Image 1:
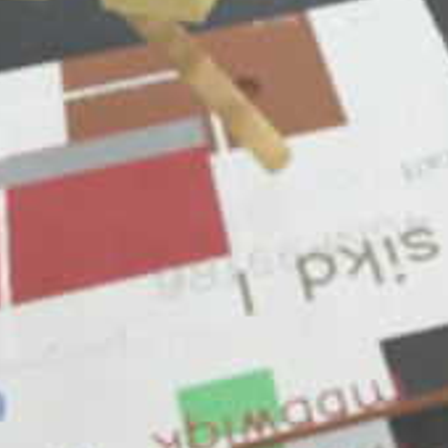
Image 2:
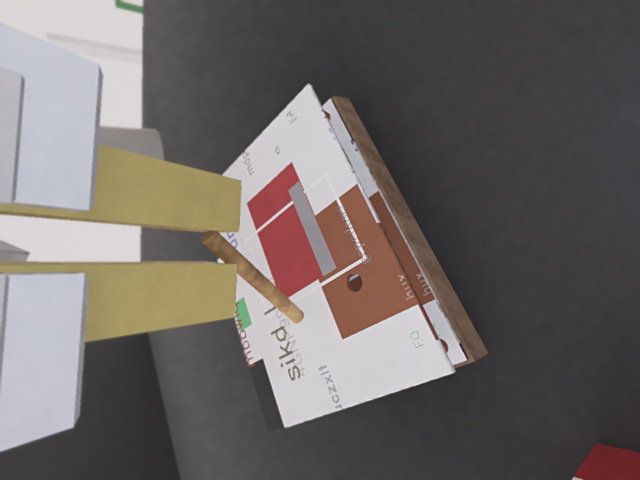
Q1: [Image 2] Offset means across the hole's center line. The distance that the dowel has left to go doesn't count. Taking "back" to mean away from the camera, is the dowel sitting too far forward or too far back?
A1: too far back
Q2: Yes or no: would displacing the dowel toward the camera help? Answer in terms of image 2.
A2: Yes
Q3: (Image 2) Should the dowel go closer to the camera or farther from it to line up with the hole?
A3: Closer
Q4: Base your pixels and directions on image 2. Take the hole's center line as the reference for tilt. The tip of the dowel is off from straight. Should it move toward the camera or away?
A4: toward
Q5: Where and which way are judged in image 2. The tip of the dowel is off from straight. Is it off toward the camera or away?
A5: away
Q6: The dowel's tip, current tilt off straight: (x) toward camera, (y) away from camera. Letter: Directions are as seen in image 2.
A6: y
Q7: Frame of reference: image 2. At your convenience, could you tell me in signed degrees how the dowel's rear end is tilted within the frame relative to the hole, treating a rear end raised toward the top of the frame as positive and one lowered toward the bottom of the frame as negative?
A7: +34°
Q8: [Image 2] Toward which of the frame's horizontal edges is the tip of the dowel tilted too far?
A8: Toward the bottom edge
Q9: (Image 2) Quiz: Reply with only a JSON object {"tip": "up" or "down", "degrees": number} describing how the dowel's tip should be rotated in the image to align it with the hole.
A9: {"tip": "up", "degrees": 34}
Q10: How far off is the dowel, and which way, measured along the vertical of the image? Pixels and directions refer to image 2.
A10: 7.9 mm toward the bottom
